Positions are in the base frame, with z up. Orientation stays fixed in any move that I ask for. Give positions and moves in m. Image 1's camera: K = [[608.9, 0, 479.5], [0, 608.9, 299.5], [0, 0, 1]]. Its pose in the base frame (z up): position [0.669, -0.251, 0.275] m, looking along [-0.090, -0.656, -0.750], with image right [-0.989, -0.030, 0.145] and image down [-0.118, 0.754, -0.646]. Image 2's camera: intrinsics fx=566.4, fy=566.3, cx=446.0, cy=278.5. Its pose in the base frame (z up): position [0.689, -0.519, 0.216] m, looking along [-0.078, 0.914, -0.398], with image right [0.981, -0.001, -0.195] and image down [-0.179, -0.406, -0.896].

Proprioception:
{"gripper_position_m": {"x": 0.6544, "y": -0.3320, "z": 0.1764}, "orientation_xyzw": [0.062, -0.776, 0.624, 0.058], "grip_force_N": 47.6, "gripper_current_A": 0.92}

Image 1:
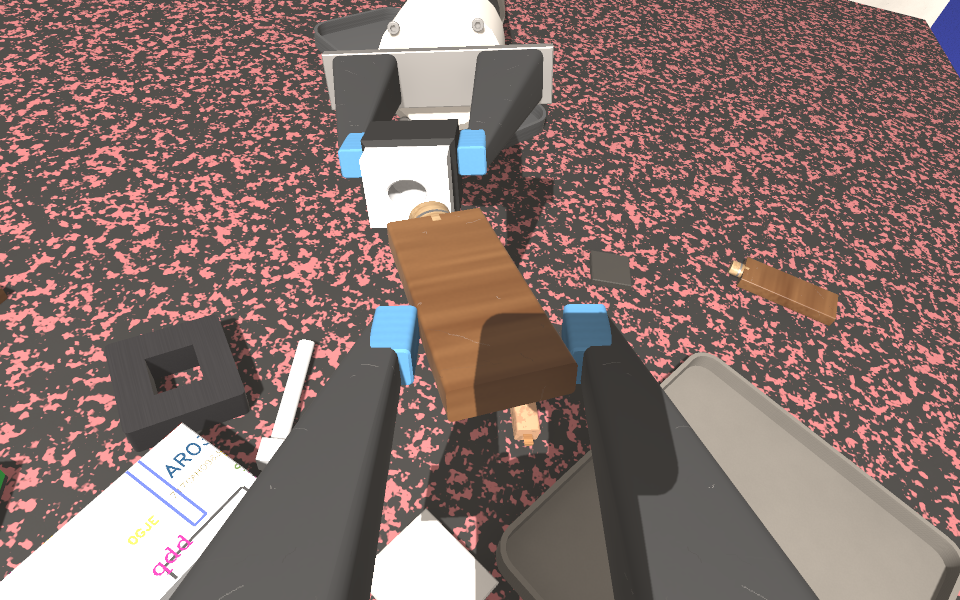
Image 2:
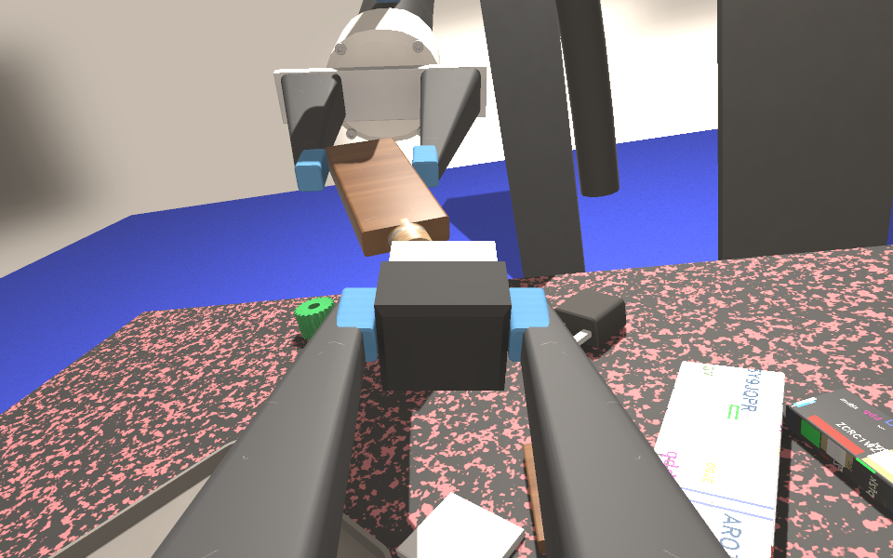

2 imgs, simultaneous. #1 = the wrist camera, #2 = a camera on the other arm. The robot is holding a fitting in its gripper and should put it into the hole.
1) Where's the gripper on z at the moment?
0.1764 m
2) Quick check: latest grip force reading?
47.6 N
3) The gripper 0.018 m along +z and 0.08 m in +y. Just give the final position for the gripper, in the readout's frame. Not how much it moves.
{"x": 0.6544, "y": -0.2520, "z": 0.1944}
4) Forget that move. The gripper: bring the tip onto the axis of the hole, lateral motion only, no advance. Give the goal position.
{"x": 0.6619, "y": -0.3320, "z": 0.1749}
